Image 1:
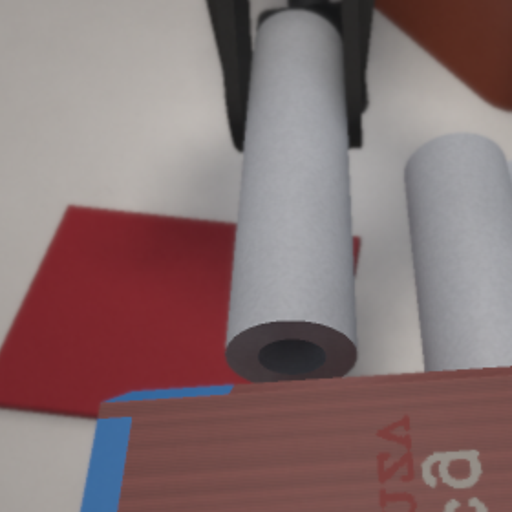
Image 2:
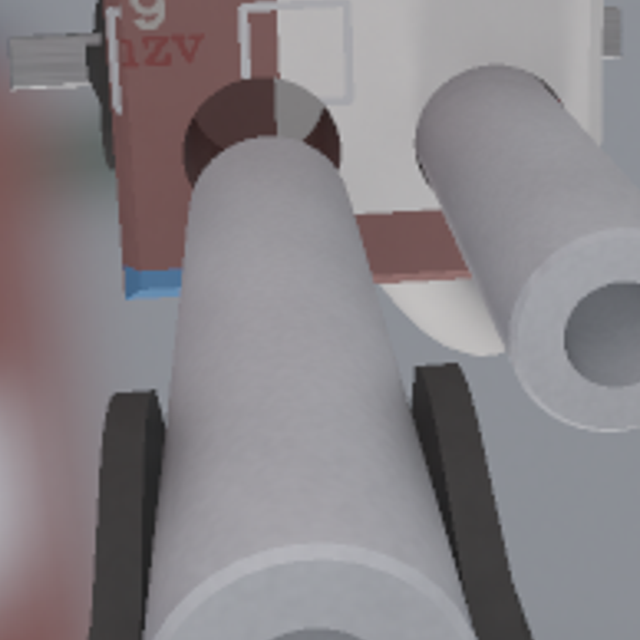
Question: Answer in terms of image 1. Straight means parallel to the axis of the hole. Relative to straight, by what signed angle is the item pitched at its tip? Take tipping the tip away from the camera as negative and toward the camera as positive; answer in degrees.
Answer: +2°
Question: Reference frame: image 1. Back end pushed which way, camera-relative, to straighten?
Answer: Toward the camera.
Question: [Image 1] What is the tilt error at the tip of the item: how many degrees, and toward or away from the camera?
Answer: 2° toward the camera
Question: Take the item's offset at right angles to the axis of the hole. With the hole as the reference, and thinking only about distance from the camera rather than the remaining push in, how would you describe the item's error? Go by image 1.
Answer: Closer to the camera than the target
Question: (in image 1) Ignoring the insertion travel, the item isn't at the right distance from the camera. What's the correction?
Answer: Move it farther from the camera.
